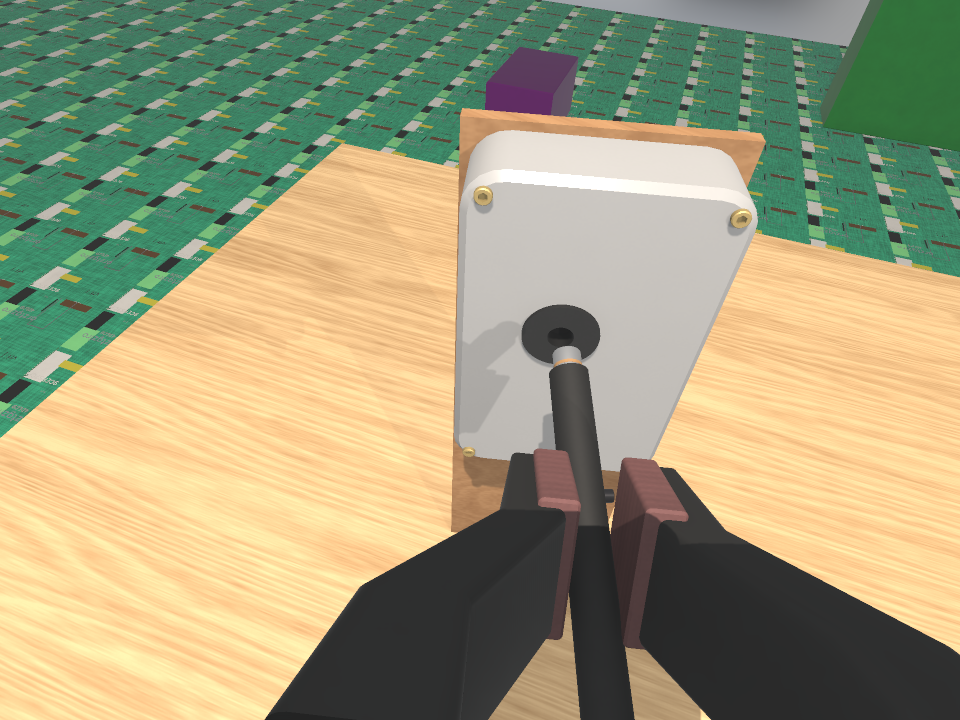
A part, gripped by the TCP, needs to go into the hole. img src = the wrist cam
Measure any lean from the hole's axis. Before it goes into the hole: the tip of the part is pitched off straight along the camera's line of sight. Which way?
Toward the lens
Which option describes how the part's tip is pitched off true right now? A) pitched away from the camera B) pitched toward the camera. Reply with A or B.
B
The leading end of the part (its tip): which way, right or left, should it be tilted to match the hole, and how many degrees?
Right, 4.5°
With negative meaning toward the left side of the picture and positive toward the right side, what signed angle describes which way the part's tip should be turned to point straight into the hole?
+4.5°
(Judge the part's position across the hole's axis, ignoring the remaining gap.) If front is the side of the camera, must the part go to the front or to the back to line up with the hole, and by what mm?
To the back, 12 mm.
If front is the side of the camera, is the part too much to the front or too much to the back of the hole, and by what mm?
Too much to the front, 12 mm.
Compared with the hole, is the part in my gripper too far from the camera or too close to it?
It's too close to the camera.
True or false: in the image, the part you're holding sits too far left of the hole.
False
